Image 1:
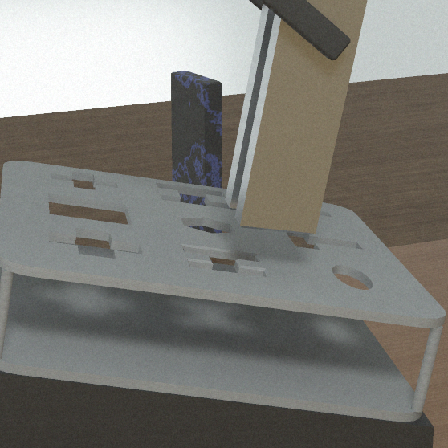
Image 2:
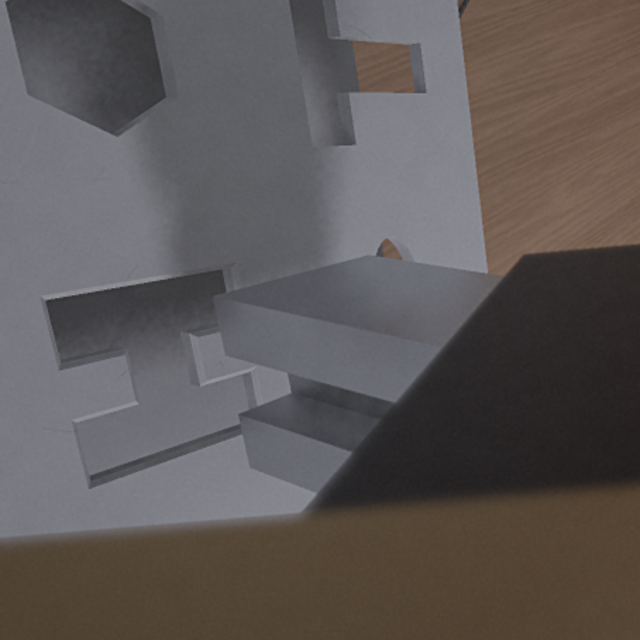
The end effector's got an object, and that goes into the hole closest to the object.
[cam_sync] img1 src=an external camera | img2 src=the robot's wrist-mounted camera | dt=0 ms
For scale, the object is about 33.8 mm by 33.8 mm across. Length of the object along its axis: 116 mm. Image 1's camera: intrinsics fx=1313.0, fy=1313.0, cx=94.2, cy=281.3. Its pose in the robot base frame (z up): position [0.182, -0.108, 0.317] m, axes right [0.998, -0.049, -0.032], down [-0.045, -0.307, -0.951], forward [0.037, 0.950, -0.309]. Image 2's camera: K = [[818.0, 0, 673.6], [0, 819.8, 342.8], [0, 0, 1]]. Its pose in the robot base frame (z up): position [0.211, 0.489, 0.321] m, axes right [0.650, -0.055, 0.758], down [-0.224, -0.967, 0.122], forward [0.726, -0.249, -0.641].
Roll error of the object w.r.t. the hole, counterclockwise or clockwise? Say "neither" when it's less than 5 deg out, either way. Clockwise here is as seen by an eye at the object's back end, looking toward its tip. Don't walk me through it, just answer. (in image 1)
neither
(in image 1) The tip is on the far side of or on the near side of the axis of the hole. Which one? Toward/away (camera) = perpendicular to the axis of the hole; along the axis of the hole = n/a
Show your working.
Image 1: tip at x=268, y=218, hole at x=224, y=260
Image 2: tip at x=308, y=355, hole at x=167, y=368
Let g be the gap along the axis, d the offset away from image 1's camera, and s the offset to the right in image 1
s ≈ 15.5 mm
In image 1 it looks 21.5 mm out along the axis: 0.96 g + 0.26 d = 21.5
In image 2 it looks -7.2 mm across the axis (down is positive): -0.97 d - 0.23 s = -7.2
Solving: g = 21.4 mm, d = 3.7 mm
Answer: Far side
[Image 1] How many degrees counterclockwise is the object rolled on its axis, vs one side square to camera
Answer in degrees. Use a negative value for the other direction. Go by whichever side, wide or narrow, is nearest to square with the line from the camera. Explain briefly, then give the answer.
Across its tip, its midline runs from x=234, y=215 to x=302, y=222
Square to the camera, that would run from x=233, y=211 to x=303, y=225
So it's rolled about 16° counterclockwise
Answer: +16
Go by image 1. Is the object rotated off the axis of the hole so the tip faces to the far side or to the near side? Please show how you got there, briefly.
If it were straight, the object would be seen about 77° from end-on
It's seen about 72° from end-on
Its back end leans 77 - 72 = 5° to the near side, so its tip points to the far side
Answer: Far side
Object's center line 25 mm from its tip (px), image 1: x=279, y=165
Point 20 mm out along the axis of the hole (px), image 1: x=233, y=217
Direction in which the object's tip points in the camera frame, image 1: [-0.14, 0.92, 0.37]
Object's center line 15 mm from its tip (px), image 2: x=358, y=368
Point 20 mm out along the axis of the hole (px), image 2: x=228, y=378
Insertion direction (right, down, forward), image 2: [-0.86, -0.08, 0.50]
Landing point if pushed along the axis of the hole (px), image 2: x=243, y=346
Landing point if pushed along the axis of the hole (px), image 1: x=259, y=264
